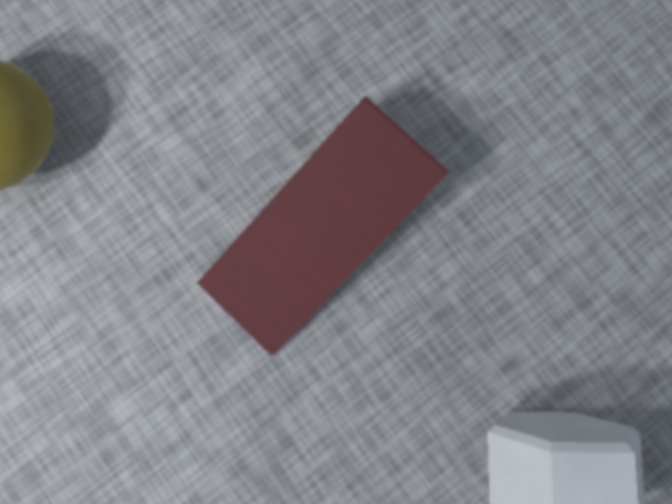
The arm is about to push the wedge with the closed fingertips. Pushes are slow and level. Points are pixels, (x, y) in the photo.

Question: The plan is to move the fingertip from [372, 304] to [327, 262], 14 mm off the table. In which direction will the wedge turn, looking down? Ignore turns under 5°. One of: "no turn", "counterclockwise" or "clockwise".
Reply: clockwise
